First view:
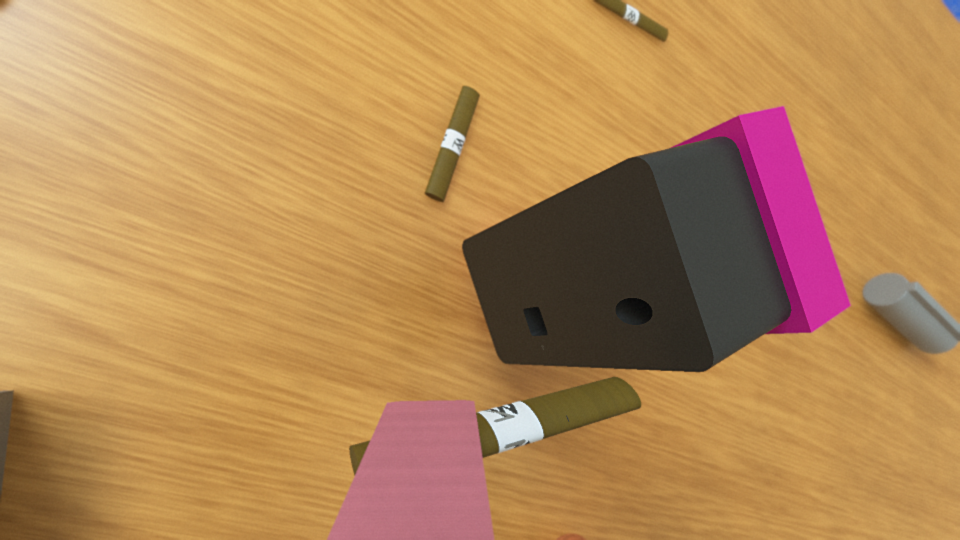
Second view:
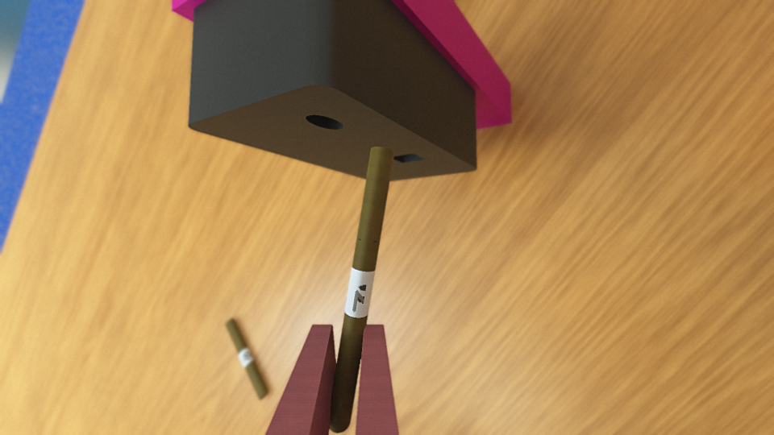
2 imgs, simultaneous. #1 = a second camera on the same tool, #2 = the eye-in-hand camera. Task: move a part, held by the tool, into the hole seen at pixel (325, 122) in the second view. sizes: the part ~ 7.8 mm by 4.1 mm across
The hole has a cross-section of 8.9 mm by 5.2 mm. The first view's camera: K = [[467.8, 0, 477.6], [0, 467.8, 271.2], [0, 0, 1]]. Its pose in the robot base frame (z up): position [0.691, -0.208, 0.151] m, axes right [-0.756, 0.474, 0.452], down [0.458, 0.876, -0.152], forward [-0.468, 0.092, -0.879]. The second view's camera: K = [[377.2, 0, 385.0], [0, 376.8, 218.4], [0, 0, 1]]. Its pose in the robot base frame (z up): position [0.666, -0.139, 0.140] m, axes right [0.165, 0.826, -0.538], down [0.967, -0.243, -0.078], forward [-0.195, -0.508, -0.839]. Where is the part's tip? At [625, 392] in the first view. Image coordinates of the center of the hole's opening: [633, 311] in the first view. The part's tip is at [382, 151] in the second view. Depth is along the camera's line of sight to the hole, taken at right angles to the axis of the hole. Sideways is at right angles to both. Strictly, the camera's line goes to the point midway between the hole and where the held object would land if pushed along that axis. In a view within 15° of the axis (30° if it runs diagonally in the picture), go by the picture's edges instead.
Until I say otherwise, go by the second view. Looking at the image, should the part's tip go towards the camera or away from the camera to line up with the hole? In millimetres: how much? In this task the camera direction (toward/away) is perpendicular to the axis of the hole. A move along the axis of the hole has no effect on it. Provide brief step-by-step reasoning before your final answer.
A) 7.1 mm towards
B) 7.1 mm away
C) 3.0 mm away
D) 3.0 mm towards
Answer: The second view: leading end at [382, 151], hole at [325, 122]
The first view: leading end at [625, 392], hole at [633, 311]
Let g be the gap along the axis, d the offset away from the second view's camera, and s the offset to the right in the second view
s ≈ 10.4 mm
In the second view it looks 4.2 mm out along the axis: 0.94 g + 0.33 d - 0.02 s = 4.2
In the first view it looks 12.0 mm across the axis (down is positive): -0.78 d + 0.62 s = 12.0
Solving: g = 7.2 mm, d = -7.1 mm
So: B

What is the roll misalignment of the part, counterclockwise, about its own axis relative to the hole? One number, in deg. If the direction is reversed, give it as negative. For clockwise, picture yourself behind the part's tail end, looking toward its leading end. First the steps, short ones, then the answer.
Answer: Across its leading end, its midline runs from [371, 149] to [394, 152]
Matched to the hole, that would run from [373, 150] to [392, 151]
So it's rolled about 33° clockwise
So: -33

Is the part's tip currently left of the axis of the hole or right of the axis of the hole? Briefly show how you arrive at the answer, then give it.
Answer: Leading end at [382, 151], hole at [325, 122]
Gap along the axis ≈ 7.2 mm
Pushed straight in, it lands at [382, 110]
Its miss has a component of 57.4 px right
Scale that way ≈ 5.54 px/mm
Offset = 57.4 / 5.54 = 10.4 mm
So: Right

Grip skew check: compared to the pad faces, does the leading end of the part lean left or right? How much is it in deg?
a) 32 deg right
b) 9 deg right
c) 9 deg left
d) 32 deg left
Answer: b

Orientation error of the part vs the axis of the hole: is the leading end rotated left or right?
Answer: Right

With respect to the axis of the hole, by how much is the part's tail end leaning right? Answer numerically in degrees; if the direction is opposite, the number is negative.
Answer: -9
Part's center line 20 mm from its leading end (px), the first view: [530, 419]
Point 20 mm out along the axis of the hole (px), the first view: [549, 350]
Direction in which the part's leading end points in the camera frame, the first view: [0.88, -0.09, 0.46]
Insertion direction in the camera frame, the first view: [0.83, -0.28, 0.48]
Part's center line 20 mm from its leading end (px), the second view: [364, 265]
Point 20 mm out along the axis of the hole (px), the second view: [323, 227]
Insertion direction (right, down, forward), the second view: [0.00, -1.00, 0.09]
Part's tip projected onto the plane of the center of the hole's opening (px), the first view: [652, 376]
